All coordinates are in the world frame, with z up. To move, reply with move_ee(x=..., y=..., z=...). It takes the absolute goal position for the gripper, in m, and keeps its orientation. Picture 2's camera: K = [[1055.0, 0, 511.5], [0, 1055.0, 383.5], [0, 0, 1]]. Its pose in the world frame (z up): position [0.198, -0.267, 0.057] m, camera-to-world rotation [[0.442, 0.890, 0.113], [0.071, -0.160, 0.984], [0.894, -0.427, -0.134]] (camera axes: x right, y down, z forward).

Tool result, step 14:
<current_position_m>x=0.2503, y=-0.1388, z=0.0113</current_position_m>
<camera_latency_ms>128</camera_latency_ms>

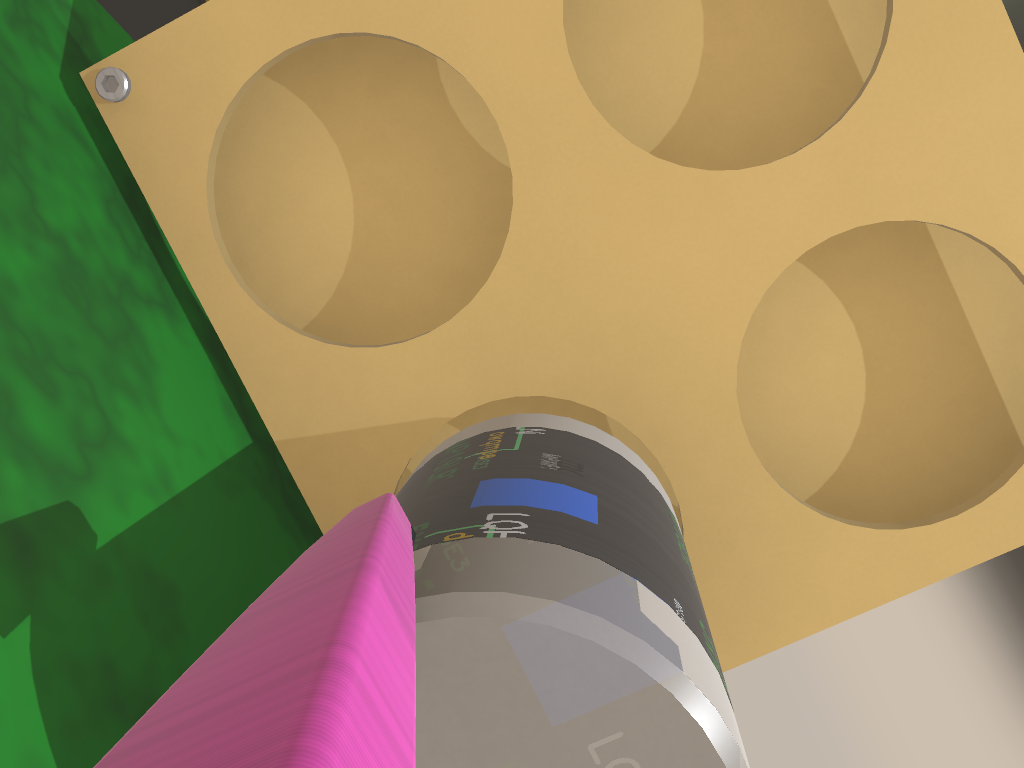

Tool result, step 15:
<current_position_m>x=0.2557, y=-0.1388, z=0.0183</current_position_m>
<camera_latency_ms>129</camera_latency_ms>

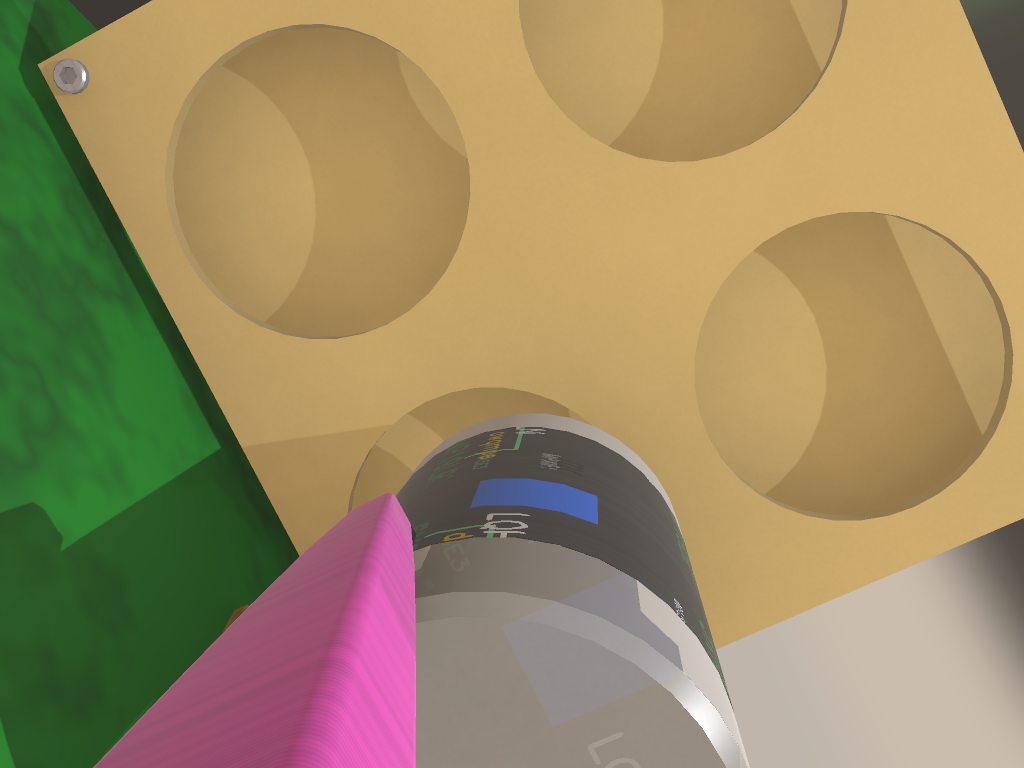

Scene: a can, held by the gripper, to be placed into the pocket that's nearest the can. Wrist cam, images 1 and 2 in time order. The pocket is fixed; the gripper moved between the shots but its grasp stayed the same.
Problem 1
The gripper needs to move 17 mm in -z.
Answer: move_ee(x=0.2557, y=-0.1388, z=0.0013)

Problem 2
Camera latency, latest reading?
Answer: 129 ms
